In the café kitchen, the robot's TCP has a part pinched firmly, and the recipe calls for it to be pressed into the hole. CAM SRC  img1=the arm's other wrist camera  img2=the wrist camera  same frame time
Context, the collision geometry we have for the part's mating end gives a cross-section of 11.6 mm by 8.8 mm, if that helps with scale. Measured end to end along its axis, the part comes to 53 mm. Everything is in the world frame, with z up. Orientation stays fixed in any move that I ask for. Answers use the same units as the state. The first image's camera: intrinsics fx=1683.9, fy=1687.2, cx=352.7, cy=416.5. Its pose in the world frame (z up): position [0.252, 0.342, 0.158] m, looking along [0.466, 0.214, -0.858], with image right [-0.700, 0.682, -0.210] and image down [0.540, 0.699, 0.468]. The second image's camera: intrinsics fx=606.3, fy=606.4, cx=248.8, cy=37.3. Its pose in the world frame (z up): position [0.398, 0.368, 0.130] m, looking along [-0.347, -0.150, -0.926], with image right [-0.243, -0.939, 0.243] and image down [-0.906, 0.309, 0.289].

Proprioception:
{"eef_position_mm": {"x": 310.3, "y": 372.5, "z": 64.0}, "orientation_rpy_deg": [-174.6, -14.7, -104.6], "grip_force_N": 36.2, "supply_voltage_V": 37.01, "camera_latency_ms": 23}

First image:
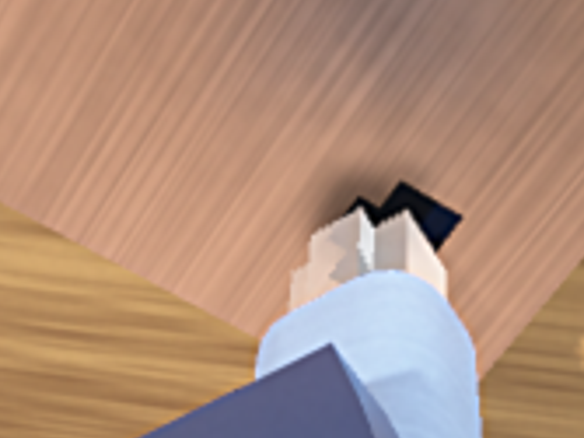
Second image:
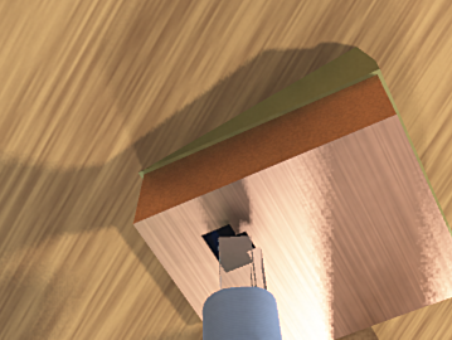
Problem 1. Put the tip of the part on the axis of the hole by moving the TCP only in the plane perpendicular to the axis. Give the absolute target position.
{"x": 308.9, "y": 374.4, "z": 63.5}
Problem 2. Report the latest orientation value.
[-174.6, -14.7, -104.6]
